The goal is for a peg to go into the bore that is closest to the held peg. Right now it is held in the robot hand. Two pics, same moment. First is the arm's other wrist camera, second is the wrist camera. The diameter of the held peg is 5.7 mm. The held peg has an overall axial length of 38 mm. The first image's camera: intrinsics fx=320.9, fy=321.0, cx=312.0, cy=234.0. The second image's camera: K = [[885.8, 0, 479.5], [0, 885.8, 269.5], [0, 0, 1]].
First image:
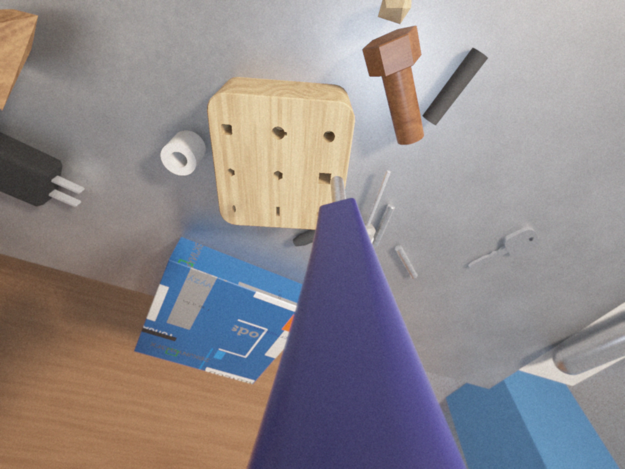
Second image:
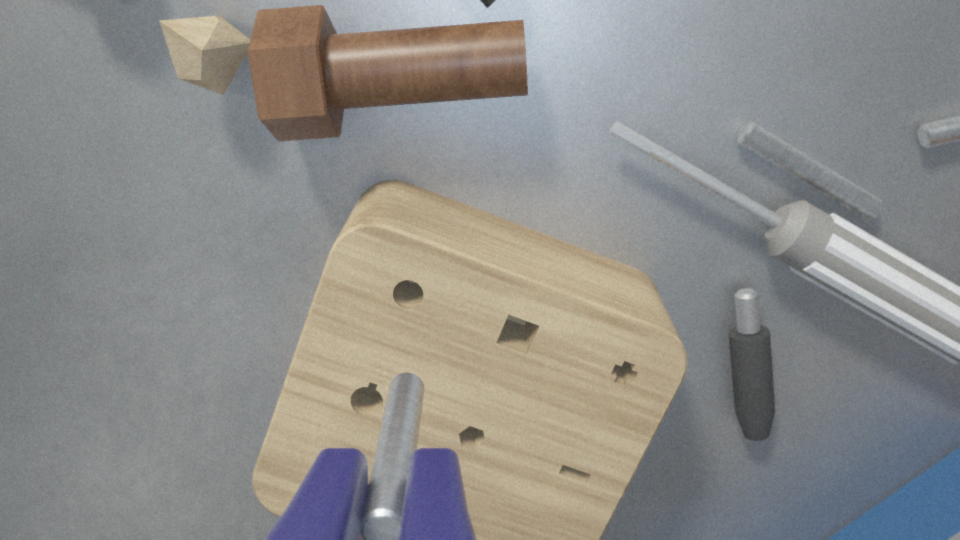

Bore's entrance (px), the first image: x=329, y=136
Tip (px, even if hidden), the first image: x=336, y=181
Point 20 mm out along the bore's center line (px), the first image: x=330, y=152
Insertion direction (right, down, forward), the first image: [0.01, -0.60, 0.80]
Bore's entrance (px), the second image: x=408, y=294
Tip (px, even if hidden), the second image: x=407, y=387
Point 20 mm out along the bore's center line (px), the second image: x=397, y=333
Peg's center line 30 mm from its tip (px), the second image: x=389, y=494
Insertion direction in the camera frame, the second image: [0.02, -0.34, 0.94]
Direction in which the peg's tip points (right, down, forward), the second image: [0.00, -0.34, 0.94]
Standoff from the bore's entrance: 42.8 mm
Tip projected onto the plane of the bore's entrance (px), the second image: x=426, y=291
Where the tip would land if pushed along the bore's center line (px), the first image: x=332, y=143
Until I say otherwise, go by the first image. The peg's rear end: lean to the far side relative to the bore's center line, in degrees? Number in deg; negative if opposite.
+1.0
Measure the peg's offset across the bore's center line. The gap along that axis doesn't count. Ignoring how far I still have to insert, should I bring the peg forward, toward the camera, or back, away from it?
I should bring it forward.
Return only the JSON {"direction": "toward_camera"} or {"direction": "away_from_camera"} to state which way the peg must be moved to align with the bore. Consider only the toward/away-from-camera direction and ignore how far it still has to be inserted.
{"direction": "toward_camera"}
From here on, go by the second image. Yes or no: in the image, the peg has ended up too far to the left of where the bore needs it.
No
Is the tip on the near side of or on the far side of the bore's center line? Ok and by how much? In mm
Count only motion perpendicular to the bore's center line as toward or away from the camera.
Near side, 1.7 mm
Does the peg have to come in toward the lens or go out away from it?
out
